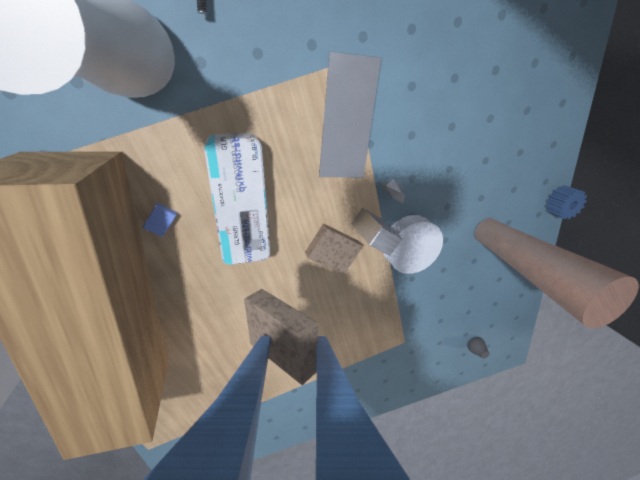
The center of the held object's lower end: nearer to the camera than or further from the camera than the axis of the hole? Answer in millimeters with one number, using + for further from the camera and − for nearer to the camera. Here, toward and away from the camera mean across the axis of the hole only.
13.7
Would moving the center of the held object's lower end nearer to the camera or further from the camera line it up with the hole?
Nearer
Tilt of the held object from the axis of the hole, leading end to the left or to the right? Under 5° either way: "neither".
Left
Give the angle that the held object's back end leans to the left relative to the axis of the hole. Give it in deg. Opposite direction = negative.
-33
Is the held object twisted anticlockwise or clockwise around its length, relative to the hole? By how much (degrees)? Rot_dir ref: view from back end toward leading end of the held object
0°
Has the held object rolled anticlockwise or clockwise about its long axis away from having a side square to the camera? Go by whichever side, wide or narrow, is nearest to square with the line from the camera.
Clockwise
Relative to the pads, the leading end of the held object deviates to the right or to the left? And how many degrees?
48° left
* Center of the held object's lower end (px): (256, 316)
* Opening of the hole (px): (251, 231)
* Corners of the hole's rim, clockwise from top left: (239, 212), (258, 210), (261, 249), (244, 251)
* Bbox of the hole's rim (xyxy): [239, 210, 261, 251]
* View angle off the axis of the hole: 25°
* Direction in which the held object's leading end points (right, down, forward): [-0.74, -0.29, 0.61]
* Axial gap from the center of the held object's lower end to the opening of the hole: 80.5 mm
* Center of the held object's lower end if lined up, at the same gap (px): (261, 295)
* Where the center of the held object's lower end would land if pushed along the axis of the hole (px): (247, 248)
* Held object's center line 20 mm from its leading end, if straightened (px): (259, 343)
